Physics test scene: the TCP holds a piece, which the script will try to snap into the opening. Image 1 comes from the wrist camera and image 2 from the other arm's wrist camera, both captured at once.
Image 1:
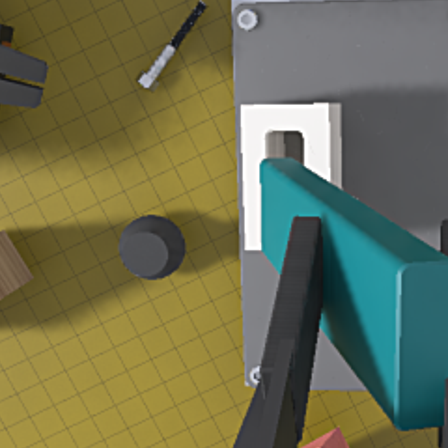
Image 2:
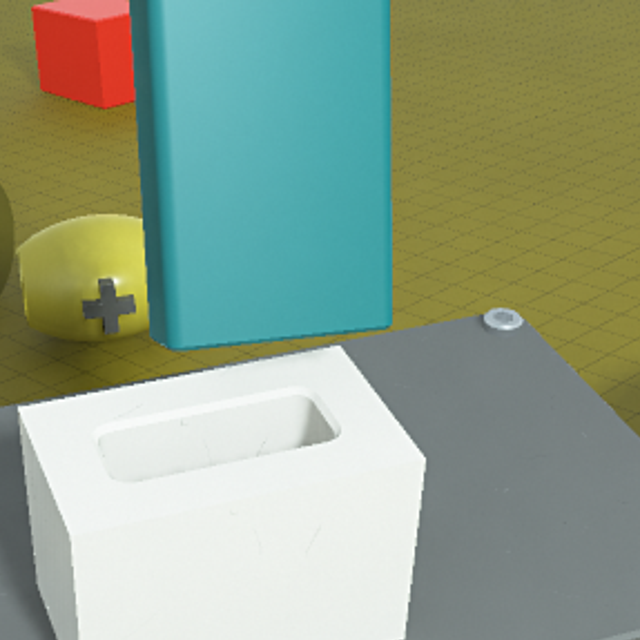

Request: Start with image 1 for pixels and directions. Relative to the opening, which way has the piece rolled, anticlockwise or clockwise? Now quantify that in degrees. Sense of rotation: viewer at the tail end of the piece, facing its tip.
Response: Clockwise, 1°
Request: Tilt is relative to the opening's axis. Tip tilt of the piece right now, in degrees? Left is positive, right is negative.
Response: +22°
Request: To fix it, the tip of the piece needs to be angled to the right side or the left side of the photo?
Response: It needs to be angled to the right side.
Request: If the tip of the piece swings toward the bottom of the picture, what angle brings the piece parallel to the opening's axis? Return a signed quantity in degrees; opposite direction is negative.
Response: 4
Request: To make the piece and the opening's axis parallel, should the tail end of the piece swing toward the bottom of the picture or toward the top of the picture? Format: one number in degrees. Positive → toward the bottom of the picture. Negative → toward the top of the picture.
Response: -4
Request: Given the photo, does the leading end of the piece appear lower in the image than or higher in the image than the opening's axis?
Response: Lower
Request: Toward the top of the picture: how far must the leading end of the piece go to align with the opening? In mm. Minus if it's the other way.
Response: 6.5
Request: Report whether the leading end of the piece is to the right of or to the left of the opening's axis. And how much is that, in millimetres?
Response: Left, 0.2 mm
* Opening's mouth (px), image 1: (286, 178)
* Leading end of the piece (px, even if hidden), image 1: (277, 205)
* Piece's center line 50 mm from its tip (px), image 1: (322, 247)
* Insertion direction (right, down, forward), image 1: [0.10, -0.15, 0.98]
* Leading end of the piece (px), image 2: (271, 334)
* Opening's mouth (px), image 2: (216, 432)
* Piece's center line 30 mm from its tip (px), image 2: (261, 55)
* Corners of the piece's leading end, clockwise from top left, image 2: (152, 339), (360, 317), (392, 329), (173, 352)
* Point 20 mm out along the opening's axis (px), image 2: (216, 283)
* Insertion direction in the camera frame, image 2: [0.01, 0.76, 0.65]
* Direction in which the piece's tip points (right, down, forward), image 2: [0.05, 0.95, 0.31]
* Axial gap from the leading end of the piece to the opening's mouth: 12.4 mm
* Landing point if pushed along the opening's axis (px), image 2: (269, 423)
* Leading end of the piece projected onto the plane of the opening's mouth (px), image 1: (285, 200)
